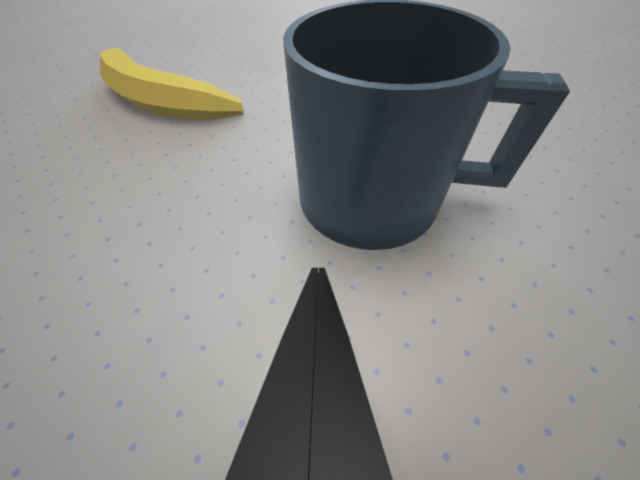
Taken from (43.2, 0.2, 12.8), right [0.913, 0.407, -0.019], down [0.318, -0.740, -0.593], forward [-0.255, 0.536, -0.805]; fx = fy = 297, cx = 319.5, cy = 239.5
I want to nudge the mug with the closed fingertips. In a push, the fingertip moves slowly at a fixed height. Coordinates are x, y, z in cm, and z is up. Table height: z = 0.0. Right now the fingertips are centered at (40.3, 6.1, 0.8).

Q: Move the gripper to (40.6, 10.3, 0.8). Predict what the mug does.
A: It slides along with almost no turn.
